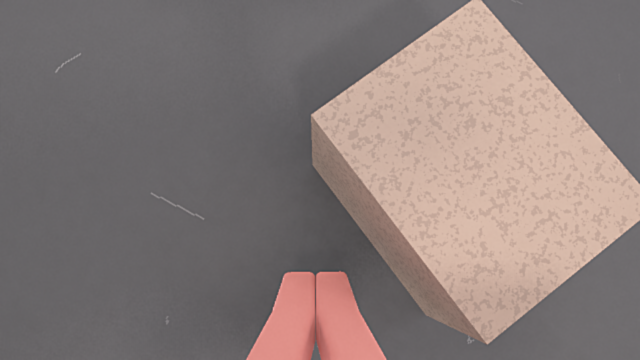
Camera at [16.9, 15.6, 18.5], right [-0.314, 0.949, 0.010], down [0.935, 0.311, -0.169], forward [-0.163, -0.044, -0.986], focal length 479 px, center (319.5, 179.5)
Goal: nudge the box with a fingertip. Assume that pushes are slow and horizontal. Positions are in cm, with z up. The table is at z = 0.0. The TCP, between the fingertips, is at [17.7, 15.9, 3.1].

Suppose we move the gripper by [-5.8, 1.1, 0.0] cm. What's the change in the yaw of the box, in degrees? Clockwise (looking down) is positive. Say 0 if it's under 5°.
29
